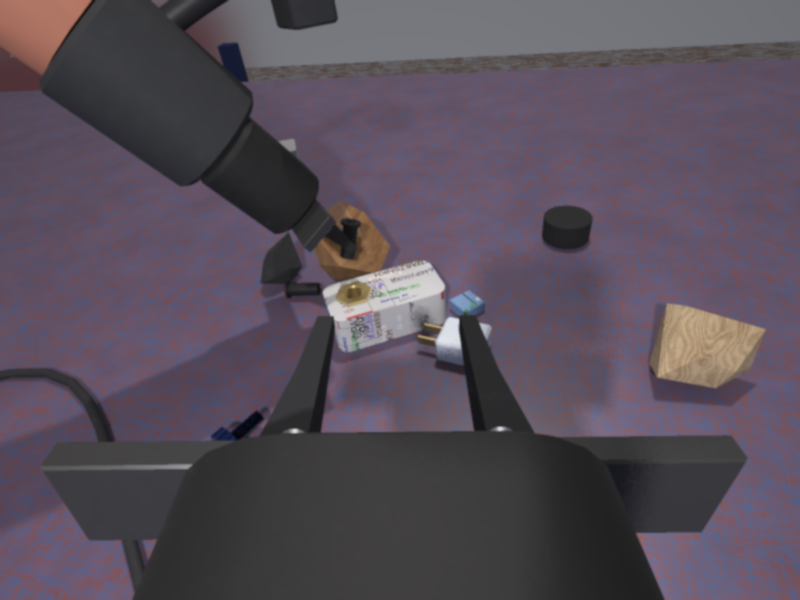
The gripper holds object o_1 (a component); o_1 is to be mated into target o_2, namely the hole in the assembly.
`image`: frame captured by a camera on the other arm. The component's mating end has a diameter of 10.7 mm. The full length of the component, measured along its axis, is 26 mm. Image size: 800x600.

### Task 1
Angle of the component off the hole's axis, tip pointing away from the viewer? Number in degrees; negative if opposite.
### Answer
-9.5
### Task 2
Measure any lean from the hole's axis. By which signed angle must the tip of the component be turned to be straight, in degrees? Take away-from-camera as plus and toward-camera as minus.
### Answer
+9.5°
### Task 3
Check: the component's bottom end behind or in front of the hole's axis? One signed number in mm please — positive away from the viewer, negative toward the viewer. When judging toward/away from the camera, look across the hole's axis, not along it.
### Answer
21.9
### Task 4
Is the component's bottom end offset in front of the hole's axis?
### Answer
No
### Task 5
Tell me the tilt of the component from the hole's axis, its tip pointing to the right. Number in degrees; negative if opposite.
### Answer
-16.1
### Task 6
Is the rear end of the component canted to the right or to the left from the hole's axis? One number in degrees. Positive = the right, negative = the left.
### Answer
16.1
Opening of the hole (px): (353, 292)
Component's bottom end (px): (347, 256)
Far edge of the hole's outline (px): (352, 286)
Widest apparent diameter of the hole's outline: 19 px
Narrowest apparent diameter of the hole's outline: 11 px
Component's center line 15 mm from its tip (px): (349, 237)
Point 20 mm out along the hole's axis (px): (348, 269)
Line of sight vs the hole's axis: 52.7°
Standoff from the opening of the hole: 16.2 mm
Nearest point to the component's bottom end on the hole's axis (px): (349, 273)
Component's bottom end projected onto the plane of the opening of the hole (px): (351, 274)
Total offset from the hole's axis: 21.9 mm
